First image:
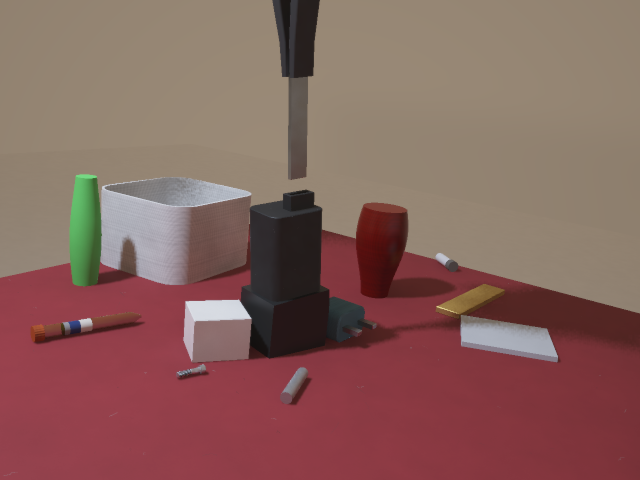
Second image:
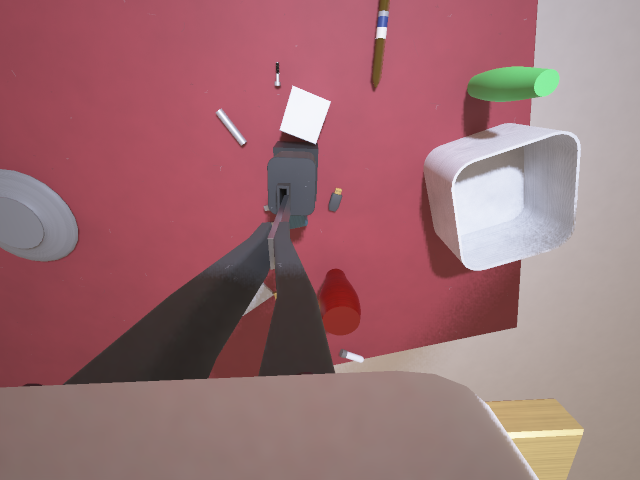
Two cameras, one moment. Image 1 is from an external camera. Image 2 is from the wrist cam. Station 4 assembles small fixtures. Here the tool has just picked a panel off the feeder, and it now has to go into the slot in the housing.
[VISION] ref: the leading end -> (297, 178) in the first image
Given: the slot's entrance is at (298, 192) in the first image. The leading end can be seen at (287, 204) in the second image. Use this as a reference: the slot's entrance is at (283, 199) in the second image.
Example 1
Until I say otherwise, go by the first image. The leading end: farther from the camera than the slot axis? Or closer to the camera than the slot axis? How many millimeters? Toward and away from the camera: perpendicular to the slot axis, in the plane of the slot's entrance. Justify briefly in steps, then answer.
The first image: leading end at (297, 178), slot at (298, 192)
The second image: leading end at (287, 204), slot at (283, 199)
Let g be the gap along the axis, d the offset away from the first image's camera, and s the offset to the right in the first image
s ≈ -1.3 mm
In the first image it looks 10.7 mm out along the axis: 0.97 g + 0.25 d = 10.7
In the second image it looks 4.3 mm across the axis (right is positive): 0.96 d - 0.28 s = 4.3
Solving: g = 10.0 mm, d = 4.1 mm
Answer: 4.1 mm farther

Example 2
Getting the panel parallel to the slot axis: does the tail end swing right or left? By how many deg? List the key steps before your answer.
Leading end at (297, 178)
50 mm back along its center line: (298, 109)
If it were straight, that would be at (298, 109)
The difference has a component of 0.0 px left
At about 1.4 px/mm, that's 0.0 / 1.4 = 0.0 mm
Its tail end leans asin(0.0 / 50) = 0° that way
Answer: 0°

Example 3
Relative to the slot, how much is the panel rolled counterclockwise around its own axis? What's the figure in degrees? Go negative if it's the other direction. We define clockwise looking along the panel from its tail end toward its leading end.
4
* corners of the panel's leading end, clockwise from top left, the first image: (287, 179), (303, 176), (306, 177), (290, 179)
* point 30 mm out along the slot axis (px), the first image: (299, 152)
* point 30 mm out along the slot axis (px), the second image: (279, 210)
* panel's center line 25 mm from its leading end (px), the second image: (284, 214)
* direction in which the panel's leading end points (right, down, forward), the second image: [-0.03, -0.36, 0.93]
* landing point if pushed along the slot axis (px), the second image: (288, 201)
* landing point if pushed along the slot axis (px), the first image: (297, 191)
